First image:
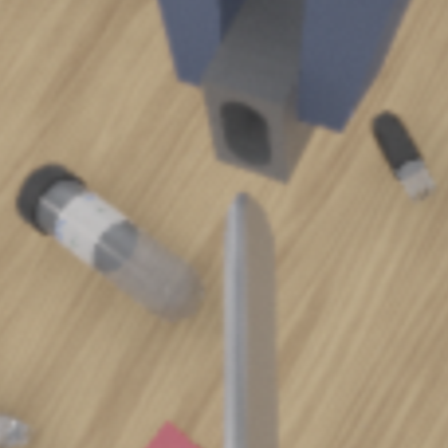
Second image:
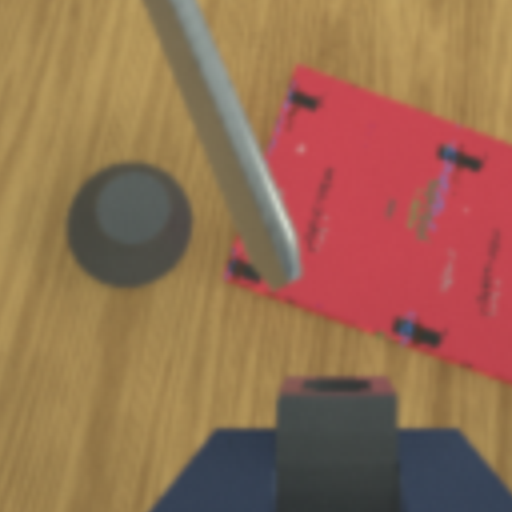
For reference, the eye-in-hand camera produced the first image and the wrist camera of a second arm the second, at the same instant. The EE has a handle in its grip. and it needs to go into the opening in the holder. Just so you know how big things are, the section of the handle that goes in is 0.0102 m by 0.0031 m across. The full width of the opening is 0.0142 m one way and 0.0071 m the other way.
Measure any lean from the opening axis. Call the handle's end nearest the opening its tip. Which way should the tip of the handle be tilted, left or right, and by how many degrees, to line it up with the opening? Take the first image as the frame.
Right, 23.4 degrees
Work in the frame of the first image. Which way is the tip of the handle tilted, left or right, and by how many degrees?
Left, 23.4 degrees
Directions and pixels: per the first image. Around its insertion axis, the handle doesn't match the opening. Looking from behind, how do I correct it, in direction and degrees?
Clockwise by 24.1°
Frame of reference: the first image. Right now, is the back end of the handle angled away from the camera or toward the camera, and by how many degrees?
Toward the camera, 7.1 degrees
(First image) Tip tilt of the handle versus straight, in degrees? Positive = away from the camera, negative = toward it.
+7.1°
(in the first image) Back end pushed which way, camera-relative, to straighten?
Away from the camera.
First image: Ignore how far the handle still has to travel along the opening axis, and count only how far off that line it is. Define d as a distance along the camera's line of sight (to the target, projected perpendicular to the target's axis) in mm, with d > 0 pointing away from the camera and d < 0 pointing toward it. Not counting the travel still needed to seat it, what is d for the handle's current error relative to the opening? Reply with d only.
-2
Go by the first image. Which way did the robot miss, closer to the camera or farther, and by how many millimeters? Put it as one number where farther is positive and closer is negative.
-2 mm
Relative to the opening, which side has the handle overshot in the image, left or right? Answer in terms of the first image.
Right
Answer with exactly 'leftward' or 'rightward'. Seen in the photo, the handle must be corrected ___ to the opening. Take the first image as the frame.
leftward
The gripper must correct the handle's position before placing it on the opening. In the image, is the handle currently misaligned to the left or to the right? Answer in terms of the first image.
To the right
